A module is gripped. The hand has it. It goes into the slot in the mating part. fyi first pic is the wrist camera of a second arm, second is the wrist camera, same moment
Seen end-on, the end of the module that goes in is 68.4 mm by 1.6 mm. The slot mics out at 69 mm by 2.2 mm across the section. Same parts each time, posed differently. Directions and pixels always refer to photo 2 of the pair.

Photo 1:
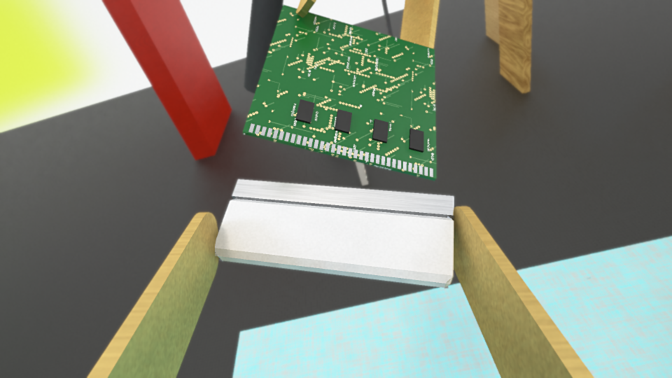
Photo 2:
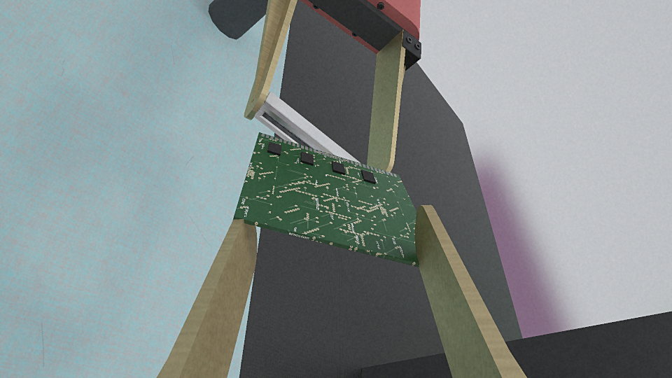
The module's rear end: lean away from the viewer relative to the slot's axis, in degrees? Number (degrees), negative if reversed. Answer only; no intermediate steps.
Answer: 1
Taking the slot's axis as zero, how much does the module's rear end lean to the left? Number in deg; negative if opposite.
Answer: -3
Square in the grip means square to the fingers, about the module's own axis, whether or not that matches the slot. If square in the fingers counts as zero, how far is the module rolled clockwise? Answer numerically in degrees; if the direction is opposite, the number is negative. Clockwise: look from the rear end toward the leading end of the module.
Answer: 21
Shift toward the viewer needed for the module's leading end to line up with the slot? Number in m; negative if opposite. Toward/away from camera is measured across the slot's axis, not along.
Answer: -0.006

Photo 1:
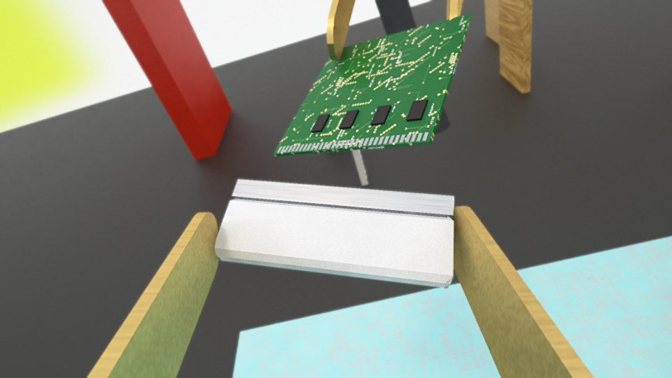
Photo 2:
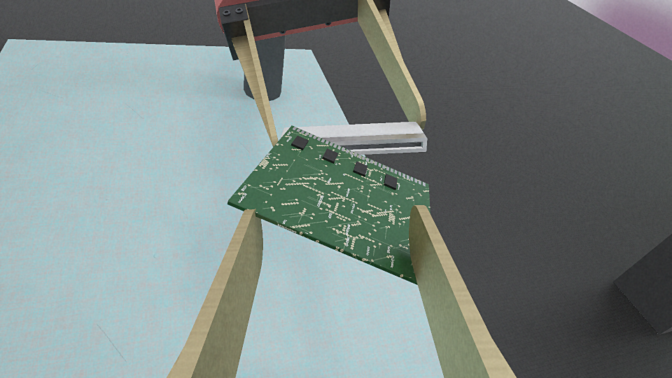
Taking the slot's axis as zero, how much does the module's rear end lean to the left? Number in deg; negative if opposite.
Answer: 11
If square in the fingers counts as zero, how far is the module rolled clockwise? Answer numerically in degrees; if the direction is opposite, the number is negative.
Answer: 22
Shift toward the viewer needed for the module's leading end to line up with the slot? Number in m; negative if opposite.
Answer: -0.002

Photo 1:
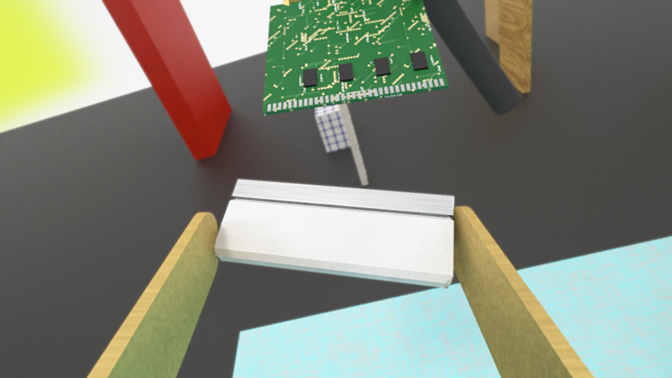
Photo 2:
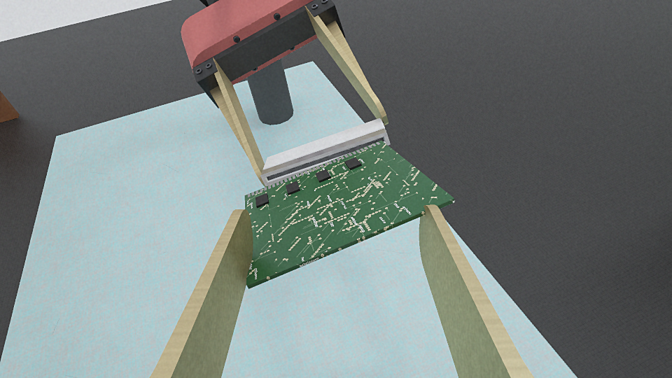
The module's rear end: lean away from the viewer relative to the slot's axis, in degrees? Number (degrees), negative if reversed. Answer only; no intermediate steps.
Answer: -6
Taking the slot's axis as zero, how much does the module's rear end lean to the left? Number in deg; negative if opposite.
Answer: -12
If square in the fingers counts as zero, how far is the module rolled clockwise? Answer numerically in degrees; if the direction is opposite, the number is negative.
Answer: -18
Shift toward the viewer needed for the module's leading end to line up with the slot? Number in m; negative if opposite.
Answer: -0.009

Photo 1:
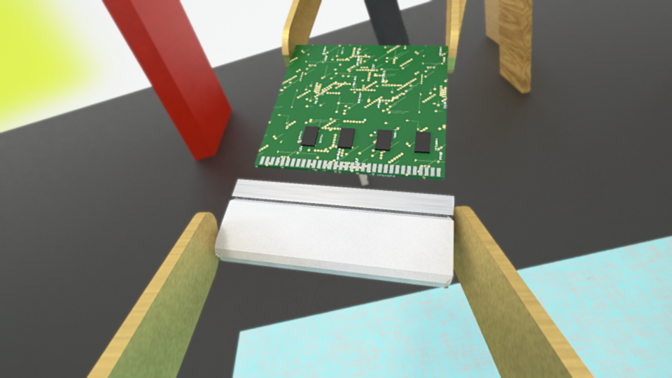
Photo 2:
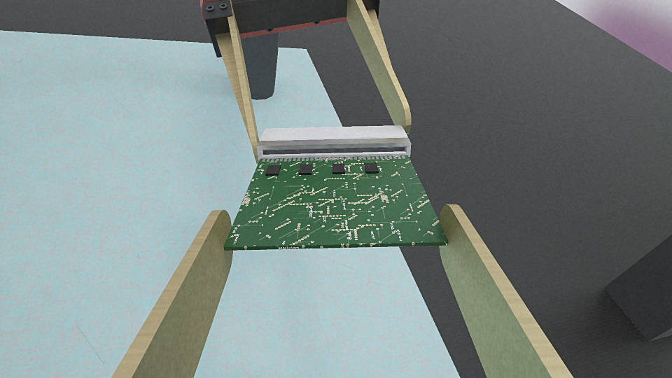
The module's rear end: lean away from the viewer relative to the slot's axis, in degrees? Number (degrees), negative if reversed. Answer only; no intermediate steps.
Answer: 0
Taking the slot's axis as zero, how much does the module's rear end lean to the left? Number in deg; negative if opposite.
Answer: 0
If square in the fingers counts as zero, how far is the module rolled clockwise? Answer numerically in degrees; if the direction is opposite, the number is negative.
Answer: 0
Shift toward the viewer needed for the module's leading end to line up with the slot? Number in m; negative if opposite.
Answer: 0.000

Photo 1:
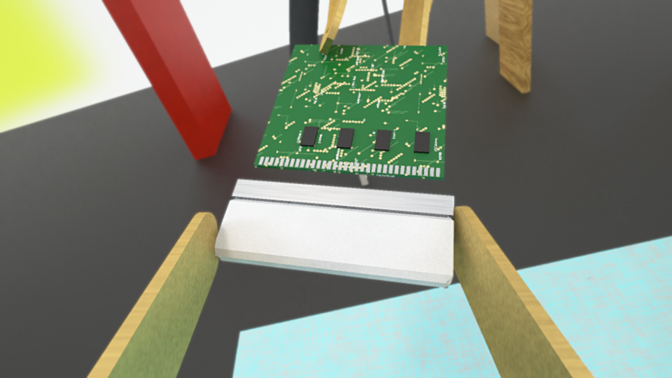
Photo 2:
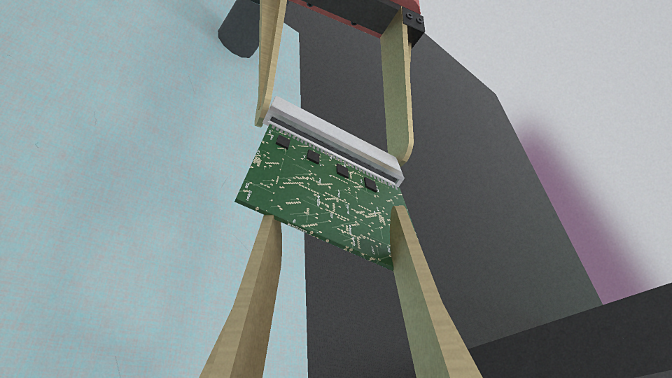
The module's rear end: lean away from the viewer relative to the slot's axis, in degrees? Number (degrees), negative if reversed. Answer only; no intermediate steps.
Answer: 0
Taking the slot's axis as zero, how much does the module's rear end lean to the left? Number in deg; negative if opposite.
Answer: 0
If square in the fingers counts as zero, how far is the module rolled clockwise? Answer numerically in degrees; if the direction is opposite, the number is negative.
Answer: 29
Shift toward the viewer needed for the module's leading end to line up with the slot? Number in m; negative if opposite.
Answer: 0.000

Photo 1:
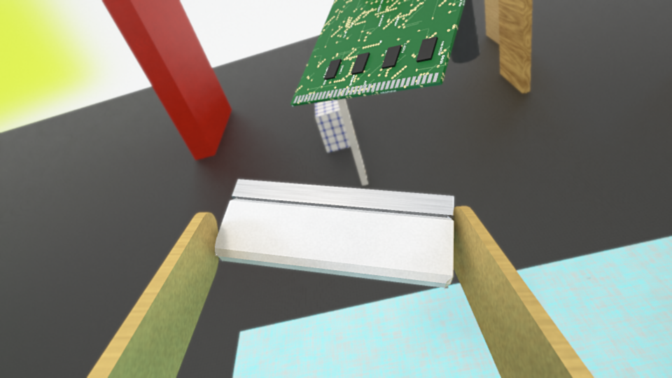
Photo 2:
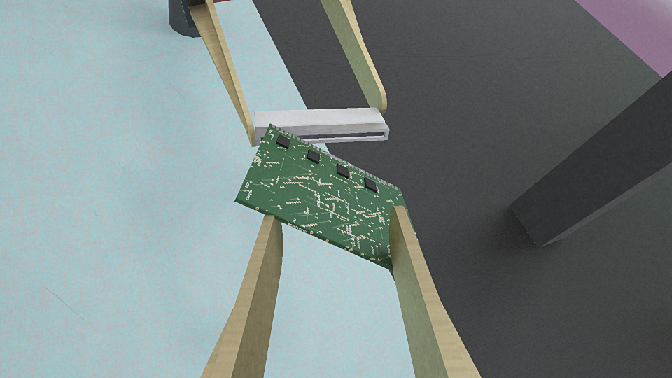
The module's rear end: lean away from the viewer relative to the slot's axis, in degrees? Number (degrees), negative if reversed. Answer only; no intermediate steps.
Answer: -13
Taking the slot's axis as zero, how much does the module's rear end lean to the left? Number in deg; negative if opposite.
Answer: 6
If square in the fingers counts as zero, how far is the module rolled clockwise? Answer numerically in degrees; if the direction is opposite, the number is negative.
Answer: 30
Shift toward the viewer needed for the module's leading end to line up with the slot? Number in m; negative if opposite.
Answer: -0.010
